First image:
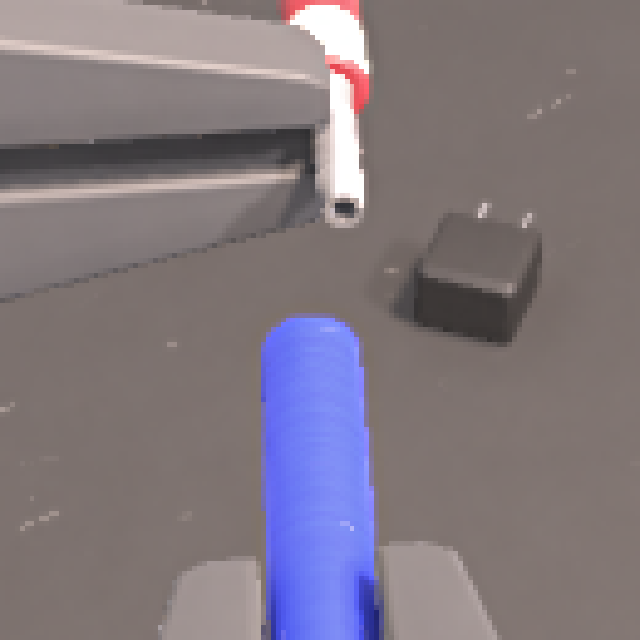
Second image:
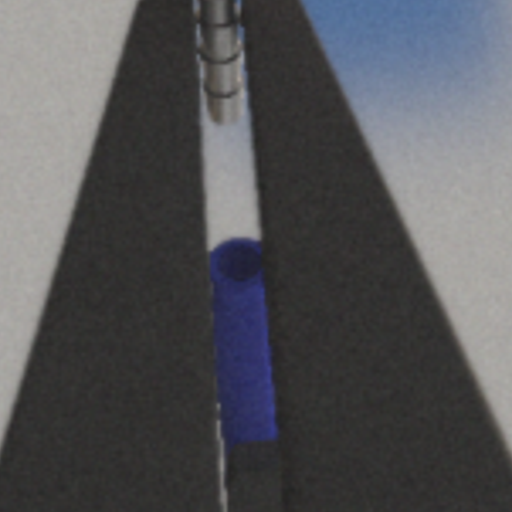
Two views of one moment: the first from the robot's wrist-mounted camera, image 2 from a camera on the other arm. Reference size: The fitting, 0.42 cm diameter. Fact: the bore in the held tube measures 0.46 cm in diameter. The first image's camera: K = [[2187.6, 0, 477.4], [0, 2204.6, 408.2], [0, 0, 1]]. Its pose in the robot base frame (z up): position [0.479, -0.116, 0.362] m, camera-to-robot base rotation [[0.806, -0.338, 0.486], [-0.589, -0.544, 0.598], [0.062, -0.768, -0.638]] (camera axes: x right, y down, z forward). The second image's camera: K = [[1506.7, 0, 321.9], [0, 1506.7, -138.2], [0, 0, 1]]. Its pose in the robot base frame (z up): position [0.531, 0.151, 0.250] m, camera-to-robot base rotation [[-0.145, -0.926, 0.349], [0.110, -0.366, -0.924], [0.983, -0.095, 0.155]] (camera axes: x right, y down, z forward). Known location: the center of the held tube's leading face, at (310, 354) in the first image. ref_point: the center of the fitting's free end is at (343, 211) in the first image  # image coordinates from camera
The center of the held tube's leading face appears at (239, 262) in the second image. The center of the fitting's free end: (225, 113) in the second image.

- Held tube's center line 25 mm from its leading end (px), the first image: (322, 587)
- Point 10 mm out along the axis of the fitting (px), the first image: (352, 283)
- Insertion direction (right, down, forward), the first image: [-0.12, -0.62, 0.78]
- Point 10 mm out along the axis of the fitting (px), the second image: (229, 178)
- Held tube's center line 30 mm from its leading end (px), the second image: (251, 423)
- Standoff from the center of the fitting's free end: 19.1 mm
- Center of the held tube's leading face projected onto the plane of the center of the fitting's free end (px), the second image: (231, 142)
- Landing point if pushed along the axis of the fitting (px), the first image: (296, 210)
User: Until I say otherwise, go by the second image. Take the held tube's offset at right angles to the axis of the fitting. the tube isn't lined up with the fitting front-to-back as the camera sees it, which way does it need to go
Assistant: back, away from the camera
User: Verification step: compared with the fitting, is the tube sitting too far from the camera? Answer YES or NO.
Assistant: NO
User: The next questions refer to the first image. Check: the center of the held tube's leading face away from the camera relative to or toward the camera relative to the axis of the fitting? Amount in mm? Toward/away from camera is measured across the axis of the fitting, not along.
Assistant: Toward, 0.5 mm
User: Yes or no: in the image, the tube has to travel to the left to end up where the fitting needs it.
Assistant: No
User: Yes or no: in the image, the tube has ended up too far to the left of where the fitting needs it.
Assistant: Yes
